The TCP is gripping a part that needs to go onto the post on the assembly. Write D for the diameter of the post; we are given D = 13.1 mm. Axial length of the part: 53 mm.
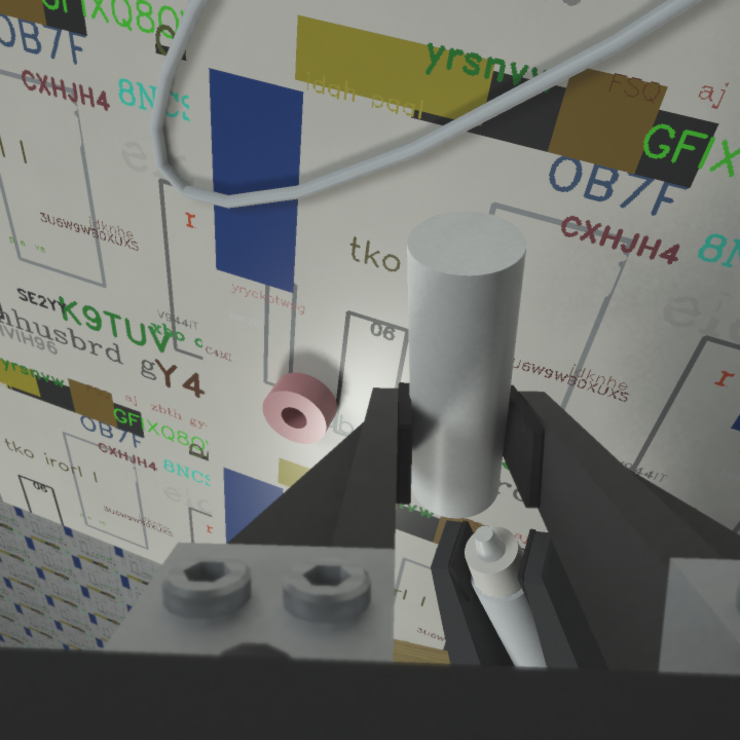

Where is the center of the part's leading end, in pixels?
x=454, y=483

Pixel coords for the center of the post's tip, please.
x=483, y=533

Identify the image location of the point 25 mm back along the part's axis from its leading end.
x=459, y=387

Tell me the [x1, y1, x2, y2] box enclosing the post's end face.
[474, 525, 492, 541]

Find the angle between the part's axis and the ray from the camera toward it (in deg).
39°

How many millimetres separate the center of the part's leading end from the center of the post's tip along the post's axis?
22.6 mm

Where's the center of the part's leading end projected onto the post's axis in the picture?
x=453, y=469

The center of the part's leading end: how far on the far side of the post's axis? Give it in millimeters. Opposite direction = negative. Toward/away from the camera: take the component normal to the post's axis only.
-3.4

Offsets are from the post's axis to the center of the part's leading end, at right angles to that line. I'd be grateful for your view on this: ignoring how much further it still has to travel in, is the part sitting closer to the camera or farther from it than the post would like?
closer

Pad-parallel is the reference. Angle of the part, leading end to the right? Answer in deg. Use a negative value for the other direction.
2

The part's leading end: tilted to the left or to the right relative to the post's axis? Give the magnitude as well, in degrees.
left, 17°

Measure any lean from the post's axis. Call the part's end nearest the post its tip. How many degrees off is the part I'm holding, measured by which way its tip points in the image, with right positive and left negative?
-17°

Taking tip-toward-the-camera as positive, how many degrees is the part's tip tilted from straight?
-5 degrees

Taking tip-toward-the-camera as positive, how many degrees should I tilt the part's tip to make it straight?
5 degrees

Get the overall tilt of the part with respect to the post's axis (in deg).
18°
